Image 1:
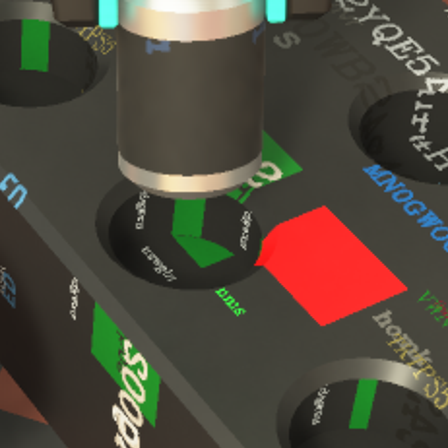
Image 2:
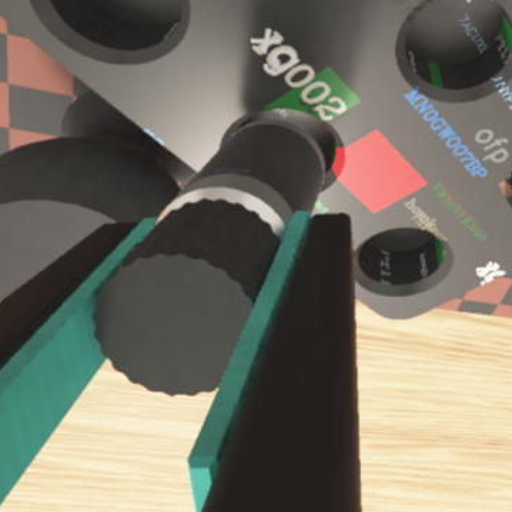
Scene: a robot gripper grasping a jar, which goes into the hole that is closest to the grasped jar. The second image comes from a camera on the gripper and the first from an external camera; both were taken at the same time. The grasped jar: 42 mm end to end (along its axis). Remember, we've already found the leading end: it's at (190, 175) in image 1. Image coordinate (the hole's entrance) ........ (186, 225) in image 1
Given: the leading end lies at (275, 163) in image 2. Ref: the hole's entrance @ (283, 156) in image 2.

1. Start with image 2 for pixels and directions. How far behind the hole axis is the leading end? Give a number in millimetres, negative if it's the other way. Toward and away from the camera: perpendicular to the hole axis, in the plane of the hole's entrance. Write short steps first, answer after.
Image 2: leading end at (275, 163), hole at (283, 156)
Image 1: leading end at (190, 175), hole at (186, 225)
Let g be the gap along the axis, d the offset away from image 2's camera, and s the offset to the right in image 2
s ≈ -1.2 mm
In image 2 it looks 1.5 mm out along the axis: 0.68 g + 0.73 d + 0.01 s = 1.5
In image 1 it looks 7.2 mm out along the axis: 0.74 g - 0.66 d - 0.14 s = 7.2
Solving: g = 6.2 mm, d = -3.7 mm
Answer: -3.7

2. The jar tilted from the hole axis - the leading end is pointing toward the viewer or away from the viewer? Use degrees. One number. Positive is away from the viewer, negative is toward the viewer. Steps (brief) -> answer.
If it were straight, the jar would be seen about 44° from end-on
It's seen about 30° from end-on
Its tail end leans 44 - 30 = 14° toward the viewer, so its leading end points away from the viewer
Answer: 14

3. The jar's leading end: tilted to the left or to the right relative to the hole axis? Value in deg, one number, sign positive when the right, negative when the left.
9

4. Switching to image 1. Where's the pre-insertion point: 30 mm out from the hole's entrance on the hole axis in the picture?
(205, 59)

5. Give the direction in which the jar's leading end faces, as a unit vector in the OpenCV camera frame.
[0.04, 0.84, 0.53]

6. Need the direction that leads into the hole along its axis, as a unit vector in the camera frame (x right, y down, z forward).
[-0.02, 0.65, 0.76]

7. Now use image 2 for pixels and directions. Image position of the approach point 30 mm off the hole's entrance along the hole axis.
(254, 285)

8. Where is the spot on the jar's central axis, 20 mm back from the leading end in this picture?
(241, 220)

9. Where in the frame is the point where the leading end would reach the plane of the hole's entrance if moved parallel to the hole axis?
(280, 142)

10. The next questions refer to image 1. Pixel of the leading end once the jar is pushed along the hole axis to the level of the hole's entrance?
(186, 207)
